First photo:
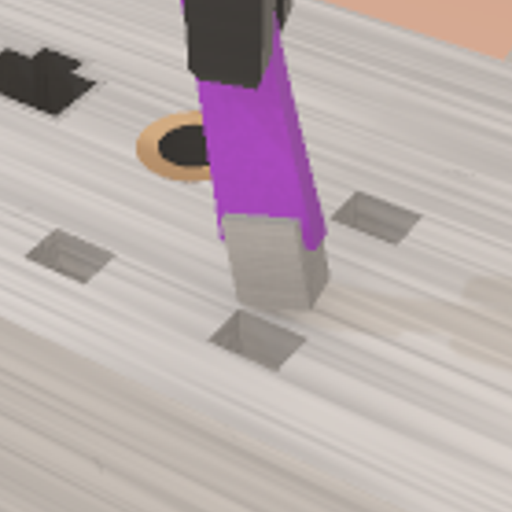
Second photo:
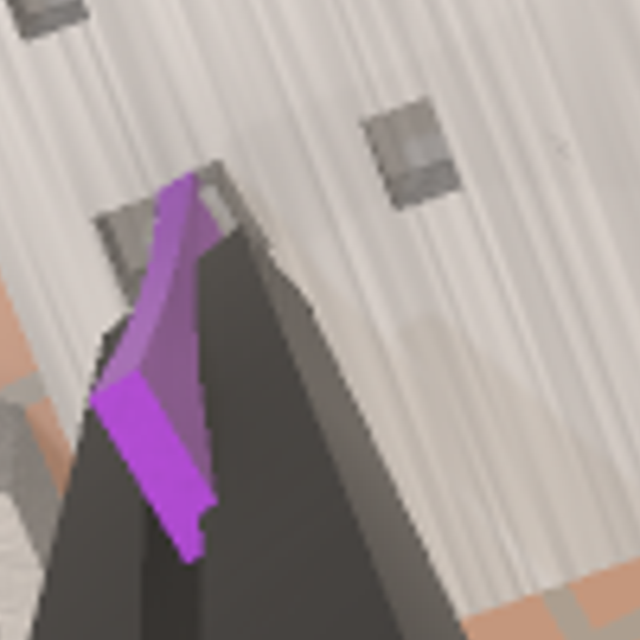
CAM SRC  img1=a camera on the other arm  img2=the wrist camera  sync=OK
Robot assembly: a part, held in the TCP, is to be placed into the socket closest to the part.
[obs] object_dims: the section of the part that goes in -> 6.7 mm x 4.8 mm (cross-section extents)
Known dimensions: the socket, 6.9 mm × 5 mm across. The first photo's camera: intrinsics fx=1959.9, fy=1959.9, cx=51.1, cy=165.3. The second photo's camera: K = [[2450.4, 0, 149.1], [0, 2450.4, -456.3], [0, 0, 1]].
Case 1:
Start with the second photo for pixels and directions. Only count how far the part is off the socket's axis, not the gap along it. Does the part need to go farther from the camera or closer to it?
Farther from the camera, by 3 mm.
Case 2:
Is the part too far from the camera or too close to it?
Too close to the camera, by 3 mm.
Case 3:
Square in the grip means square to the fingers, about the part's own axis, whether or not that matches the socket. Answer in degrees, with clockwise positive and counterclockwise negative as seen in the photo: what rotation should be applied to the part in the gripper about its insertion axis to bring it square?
-8°
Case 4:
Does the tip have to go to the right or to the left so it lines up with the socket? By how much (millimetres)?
5 mm left
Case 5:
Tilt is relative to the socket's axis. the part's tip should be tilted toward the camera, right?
yes
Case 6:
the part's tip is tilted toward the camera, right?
no
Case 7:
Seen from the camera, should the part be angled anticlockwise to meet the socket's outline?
No
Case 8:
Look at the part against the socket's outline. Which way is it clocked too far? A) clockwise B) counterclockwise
B
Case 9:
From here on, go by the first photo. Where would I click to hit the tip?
[284, 292]
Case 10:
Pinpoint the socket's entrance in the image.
[257, 339]
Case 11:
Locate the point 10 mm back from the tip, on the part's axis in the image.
[265, 196]
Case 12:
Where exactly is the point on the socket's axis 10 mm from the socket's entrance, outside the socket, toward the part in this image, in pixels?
[256, 249]
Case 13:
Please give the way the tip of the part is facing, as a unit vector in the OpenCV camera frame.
[0.22, 0.84, 0.49]
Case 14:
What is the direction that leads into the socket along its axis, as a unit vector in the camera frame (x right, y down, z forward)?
[0.07, 0.79, 0.61]
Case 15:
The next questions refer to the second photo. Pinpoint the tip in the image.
[215, 218]
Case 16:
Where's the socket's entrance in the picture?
[144, 250]
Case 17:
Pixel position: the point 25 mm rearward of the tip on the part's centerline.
[194, 313]
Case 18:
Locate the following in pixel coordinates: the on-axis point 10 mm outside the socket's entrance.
[142, 314]
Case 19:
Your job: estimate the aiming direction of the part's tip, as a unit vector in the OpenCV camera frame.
[0.07, 0.05, 1.00]
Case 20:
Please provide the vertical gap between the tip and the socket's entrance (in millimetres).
1
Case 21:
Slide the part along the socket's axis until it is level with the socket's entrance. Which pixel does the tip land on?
[214, 213]
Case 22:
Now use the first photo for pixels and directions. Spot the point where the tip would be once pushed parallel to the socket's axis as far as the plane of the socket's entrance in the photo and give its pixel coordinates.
[284, 300]
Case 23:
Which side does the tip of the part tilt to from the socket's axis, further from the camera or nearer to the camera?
Nearer
